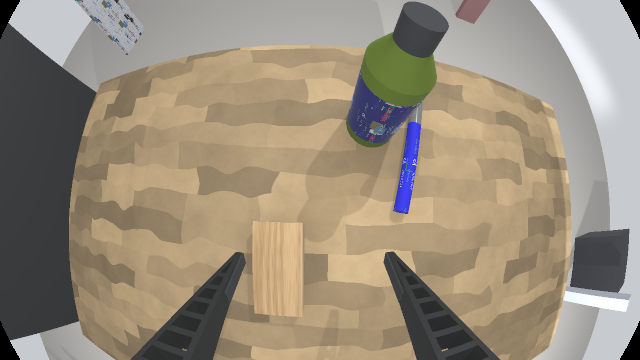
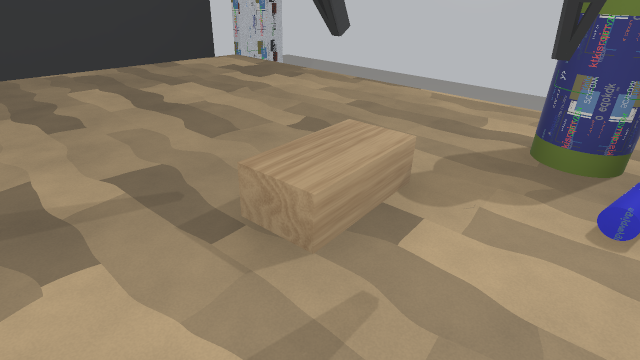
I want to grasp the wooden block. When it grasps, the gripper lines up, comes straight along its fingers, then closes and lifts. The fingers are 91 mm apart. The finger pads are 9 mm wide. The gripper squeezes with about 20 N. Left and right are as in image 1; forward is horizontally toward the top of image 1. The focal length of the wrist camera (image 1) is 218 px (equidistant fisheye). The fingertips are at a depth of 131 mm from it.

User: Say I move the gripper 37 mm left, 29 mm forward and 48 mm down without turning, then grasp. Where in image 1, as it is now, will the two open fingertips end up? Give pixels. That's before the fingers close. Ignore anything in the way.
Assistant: (224, 214) and (325, 216)

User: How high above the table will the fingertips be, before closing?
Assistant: 33 mm

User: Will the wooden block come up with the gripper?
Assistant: No

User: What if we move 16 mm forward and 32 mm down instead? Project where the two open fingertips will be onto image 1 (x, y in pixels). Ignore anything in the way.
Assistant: (257, 231) and (372, 230)

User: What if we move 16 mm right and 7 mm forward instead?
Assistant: (268, 249) and (406, 245)

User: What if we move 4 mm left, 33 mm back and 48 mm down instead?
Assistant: (258, 284) and (362, 284)

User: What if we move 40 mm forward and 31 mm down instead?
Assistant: (257, 201) and (372, 201)
